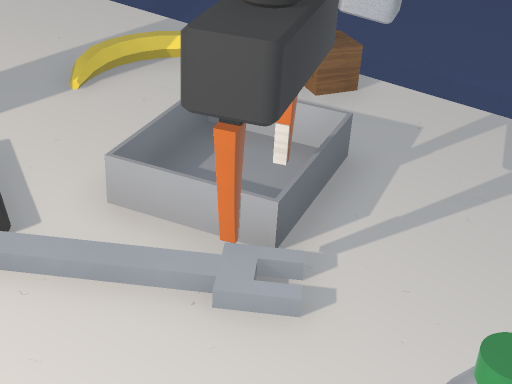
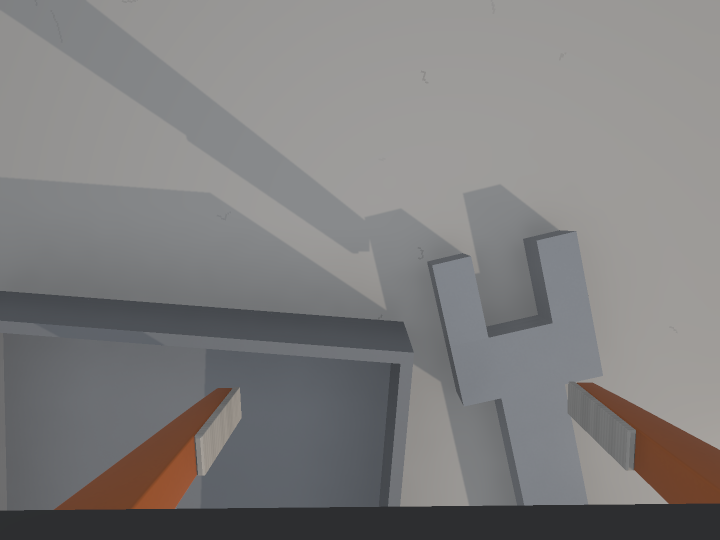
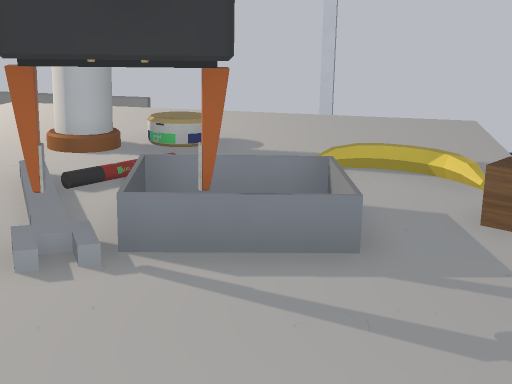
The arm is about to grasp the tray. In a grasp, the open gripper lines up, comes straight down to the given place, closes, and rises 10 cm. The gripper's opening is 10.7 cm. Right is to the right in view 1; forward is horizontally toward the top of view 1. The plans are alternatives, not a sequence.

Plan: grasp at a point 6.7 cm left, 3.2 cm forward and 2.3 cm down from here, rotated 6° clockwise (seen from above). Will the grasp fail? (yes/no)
no

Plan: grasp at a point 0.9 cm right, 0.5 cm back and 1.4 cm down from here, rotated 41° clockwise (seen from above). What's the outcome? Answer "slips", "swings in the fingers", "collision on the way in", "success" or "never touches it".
slips

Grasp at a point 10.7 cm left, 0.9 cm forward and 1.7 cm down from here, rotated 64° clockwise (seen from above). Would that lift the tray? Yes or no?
No

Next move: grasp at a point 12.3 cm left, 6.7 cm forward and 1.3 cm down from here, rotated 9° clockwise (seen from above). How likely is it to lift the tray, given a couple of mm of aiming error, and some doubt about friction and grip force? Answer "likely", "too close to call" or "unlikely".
unlikely

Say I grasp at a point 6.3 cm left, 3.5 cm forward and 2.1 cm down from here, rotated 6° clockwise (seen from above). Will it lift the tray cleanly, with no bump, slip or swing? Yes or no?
Yes

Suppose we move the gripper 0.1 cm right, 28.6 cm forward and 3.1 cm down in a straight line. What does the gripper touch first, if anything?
The tray
